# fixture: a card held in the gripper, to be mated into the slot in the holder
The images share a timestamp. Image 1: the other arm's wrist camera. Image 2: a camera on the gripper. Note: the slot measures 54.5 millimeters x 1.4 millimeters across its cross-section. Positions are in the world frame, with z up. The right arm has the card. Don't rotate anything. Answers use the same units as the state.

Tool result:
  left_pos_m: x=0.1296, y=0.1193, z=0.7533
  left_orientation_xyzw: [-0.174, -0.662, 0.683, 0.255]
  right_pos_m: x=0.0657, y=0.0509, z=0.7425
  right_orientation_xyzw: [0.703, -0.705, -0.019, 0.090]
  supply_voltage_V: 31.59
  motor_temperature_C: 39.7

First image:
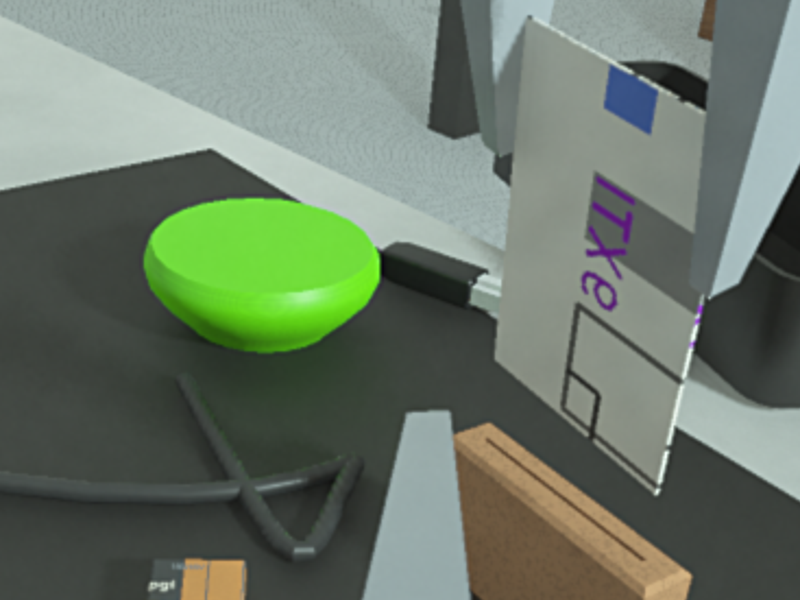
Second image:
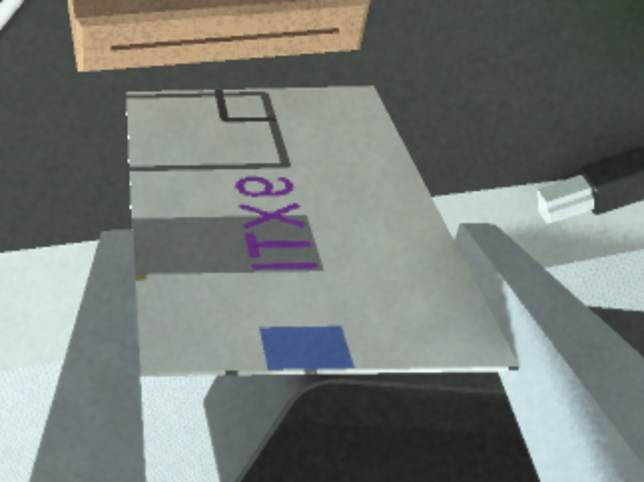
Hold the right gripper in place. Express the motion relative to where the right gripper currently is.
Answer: x=0.0000, y=0.0000, z=0.0000
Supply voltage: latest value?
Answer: 31.59 V
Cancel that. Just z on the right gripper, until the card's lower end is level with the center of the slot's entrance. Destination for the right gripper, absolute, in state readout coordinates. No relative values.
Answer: x=0.0657, y=0.0509, z=0.7230
